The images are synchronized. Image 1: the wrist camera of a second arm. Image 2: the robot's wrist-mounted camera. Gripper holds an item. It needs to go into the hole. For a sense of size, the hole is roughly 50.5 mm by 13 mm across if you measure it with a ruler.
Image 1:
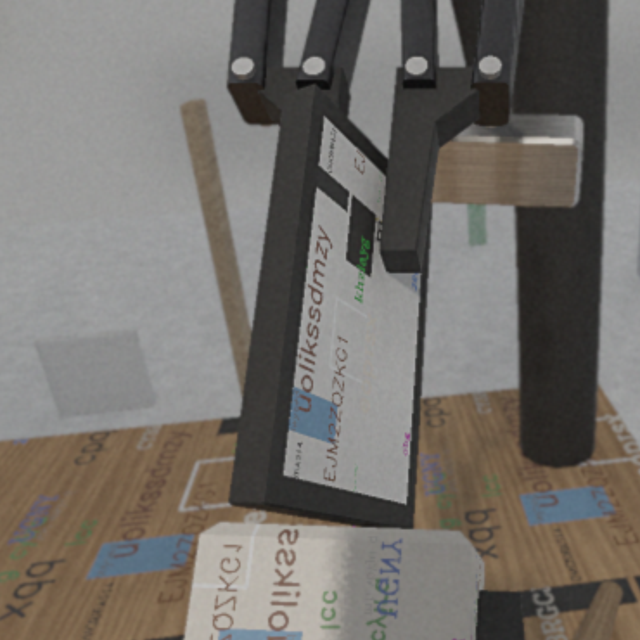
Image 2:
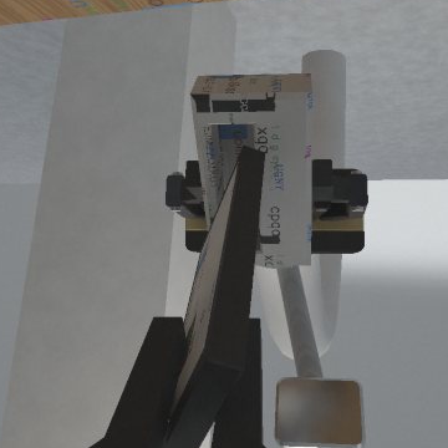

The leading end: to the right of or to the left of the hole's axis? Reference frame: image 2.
left
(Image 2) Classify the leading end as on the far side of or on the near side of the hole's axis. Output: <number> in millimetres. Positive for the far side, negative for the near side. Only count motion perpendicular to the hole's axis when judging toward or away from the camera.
1.7
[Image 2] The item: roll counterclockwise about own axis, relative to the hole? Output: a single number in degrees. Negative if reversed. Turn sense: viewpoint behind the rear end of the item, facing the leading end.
-23
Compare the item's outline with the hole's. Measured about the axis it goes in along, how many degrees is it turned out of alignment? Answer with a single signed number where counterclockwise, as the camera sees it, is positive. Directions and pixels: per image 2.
-23 degrees
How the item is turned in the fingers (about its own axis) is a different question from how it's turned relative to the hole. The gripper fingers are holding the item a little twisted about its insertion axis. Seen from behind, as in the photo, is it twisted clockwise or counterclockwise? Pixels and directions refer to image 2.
Clockwise
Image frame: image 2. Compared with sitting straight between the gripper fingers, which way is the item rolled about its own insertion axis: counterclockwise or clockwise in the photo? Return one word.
clockwise
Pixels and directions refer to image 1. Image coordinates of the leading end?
(333, 520)
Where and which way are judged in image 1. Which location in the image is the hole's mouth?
(343, 540)
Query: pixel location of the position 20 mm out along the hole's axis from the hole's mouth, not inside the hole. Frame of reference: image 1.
(353, 430)
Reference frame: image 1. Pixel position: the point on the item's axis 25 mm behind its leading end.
(346, 384)
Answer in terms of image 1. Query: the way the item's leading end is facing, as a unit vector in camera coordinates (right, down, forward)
[-0.04, 0.95, -0.30]
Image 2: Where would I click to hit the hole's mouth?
(237, 193)
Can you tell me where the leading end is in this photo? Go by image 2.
(231, 203)
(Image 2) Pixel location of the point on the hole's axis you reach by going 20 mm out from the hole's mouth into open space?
(230, 233)
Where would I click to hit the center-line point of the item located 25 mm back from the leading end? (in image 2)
(221, 256)
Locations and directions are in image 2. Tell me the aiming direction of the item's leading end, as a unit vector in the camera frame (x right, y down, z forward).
[0.06, -0.51, 0.86]
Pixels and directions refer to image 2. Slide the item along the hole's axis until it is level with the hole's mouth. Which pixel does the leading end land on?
(232, 197)
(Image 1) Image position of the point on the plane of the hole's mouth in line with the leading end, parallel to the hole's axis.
(331, 539)
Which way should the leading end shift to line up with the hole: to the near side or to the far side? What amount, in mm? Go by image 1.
0.9 mm to the far side
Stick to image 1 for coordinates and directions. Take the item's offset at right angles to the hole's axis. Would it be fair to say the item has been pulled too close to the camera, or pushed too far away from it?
pulled
